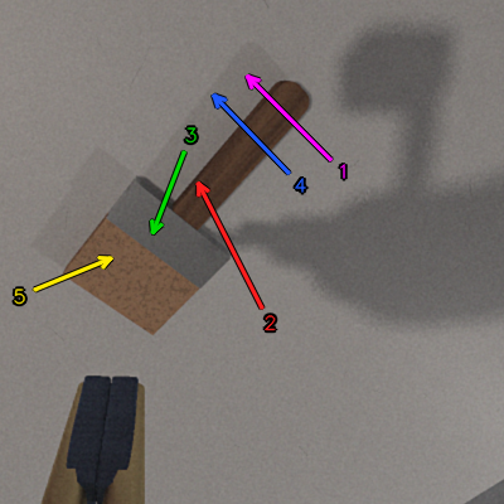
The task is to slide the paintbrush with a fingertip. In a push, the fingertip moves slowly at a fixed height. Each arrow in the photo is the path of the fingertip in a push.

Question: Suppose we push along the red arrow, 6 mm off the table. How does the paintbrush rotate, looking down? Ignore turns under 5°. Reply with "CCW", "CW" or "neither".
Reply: CCW
